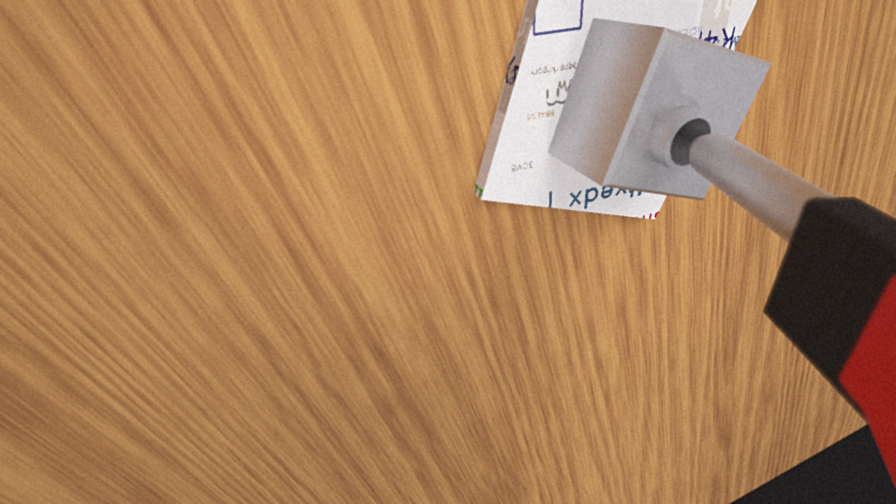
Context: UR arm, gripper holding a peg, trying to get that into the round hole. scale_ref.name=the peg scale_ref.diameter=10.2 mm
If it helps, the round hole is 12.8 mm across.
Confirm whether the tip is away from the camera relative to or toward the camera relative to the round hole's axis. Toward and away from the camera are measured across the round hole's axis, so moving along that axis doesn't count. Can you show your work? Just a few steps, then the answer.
Tip at (699, 146), round hole at (690, 142)
Gap along the axis ≈ 5.5 mm
Pushed straight in, it lands at (683, 139)
Its miss has a component of 7.4 px toward the camera
Scale that way ≈ 2.7 px/mm
Offset = 7.4 / 2.7 = 2.7 mm
Answer: Toward

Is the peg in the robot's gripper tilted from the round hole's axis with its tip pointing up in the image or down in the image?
Up

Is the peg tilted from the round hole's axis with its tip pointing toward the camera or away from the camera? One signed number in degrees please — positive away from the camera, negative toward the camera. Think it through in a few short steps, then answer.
If it were straight, the peg would be seen about 49° from end-on
It's seen about 32° from end-on
Its tail end leans 49 - 32 = 17° toward the camera, so its tip points away from the camera
Answer: 17
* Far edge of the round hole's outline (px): (706, 148)
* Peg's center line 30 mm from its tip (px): (769, 192)
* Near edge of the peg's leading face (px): (691, 142)
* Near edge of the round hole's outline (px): (674, 136)
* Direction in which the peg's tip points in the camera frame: [0.00, -0.50, 0.87]
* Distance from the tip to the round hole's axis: 2.7 mm
